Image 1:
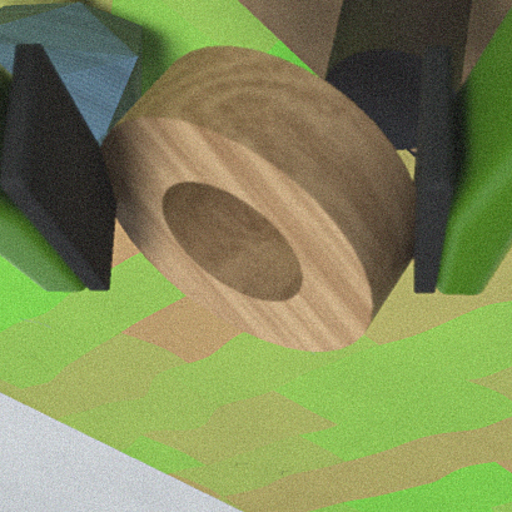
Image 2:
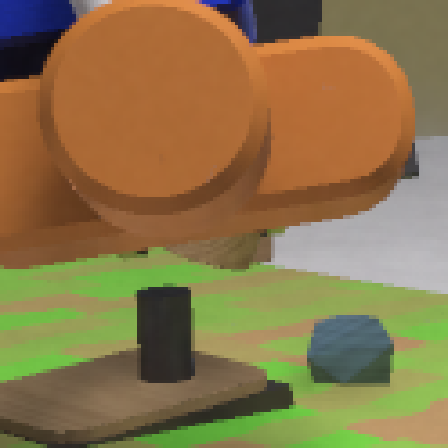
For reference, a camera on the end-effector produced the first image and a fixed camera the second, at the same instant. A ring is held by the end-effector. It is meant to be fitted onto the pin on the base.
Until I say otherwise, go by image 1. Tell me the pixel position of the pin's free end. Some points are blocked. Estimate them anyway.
[389, 102]
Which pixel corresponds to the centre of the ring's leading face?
[288, 170]
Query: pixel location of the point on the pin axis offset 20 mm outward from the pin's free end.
[363, 243]
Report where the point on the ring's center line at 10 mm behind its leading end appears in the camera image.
[237, 236]
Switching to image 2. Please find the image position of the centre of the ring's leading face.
[195, 249]
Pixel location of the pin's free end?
[164, 291]
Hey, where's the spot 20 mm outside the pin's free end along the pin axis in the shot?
[161, 222]
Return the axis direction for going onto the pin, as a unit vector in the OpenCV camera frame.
[0.00, 0.98, 0.18]
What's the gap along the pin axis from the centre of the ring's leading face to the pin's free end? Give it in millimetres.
12.0 mm
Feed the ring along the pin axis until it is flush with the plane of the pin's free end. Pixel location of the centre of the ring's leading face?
[197, 291]
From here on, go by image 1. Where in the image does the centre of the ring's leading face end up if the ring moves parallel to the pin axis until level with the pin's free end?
[308, 90]
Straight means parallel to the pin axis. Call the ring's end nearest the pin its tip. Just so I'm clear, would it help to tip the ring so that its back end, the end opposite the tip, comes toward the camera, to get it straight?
Yes
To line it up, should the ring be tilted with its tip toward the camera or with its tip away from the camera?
Tilt it 3.7° with its tip away from the camera.
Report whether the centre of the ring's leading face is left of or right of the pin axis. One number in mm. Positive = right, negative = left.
-9.0
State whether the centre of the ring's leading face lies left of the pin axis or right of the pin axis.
left
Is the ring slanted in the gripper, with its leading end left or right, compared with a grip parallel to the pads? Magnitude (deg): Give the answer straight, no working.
right, 27.8°
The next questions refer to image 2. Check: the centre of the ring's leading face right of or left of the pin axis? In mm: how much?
right, 9.1 mm
